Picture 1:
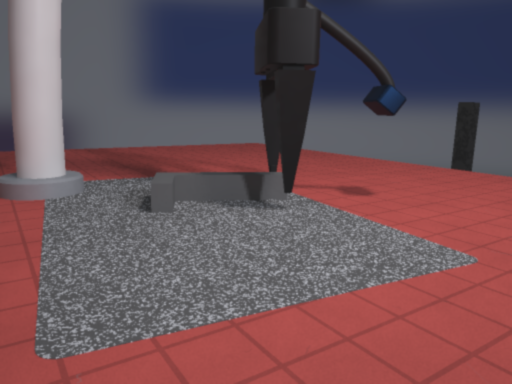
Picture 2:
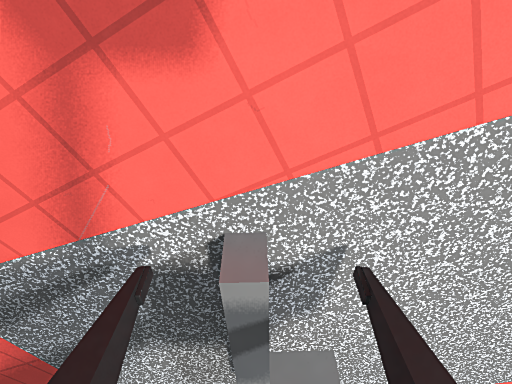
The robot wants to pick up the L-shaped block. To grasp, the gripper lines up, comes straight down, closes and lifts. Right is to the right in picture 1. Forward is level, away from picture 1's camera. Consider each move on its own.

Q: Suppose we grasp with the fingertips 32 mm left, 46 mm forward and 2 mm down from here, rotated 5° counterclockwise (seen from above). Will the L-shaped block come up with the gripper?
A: No.

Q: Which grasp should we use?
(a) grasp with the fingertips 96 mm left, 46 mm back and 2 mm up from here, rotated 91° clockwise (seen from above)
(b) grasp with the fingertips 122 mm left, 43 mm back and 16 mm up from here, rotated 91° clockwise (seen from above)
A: (a)

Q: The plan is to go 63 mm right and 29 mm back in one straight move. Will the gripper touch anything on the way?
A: No

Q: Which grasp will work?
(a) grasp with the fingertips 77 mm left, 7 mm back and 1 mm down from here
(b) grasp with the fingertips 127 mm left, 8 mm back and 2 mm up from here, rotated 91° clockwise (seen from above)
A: (a)

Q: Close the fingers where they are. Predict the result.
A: It's held firmly, and lifts cleanly.

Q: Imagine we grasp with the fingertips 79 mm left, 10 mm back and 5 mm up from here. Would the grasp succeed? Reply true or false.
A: true

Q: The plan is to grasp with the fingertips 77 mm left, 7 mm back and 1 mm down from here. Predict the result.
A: It's held firmly, and lifts cleanly.

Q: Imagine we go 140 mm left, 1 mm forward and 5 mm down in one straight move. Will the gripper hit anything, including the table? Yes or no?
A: Yes

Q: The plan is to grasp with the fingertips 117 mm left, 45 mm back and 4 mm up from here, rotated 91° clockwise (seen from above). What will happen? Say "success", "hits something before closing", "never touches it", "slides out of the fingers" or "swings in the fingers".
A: success
